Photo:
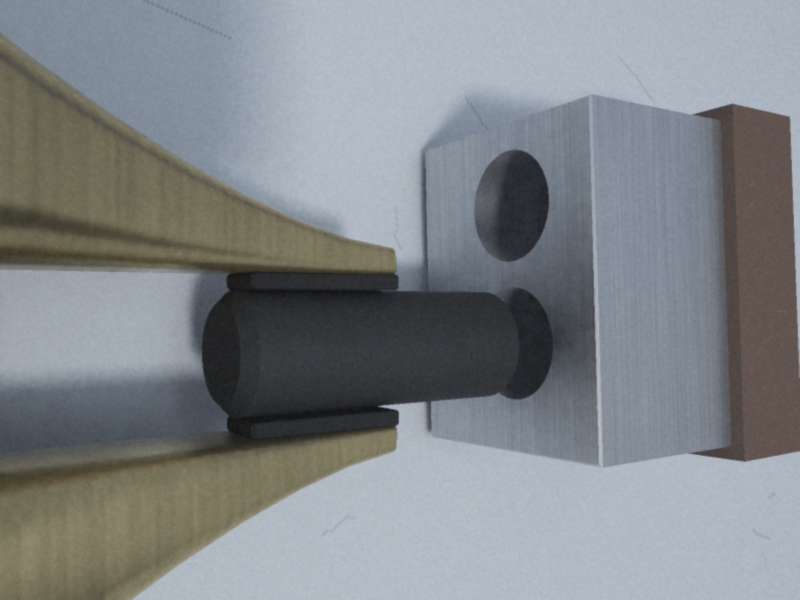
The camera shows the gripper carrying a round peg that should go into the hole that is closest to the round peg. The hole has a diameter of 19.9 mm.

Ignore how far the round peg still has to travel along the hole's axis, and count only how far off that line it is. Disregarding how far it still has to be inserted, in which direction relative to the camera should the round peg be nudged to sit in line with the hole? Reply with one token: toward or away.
toward

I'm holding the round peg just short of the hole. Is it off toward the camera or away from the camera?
It's off away from the camera.

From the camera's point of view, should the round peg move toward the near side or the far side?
Toward the near side.
